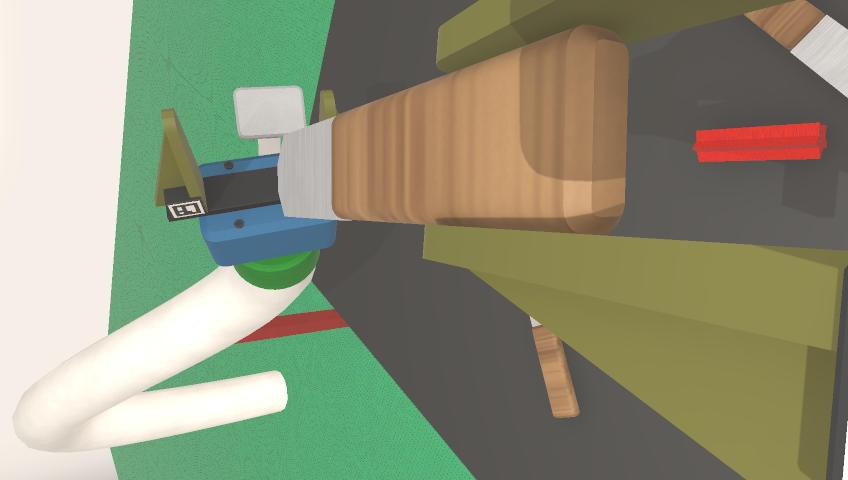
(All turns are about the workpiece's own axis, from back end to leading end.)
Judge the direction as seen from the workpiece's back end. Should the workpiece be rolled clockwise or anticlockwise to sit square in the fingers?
Clockwise
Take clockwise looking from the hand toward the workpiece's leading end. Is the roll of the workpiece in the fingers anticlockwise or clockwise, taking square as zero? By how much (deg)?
Anticlockwise, 4°
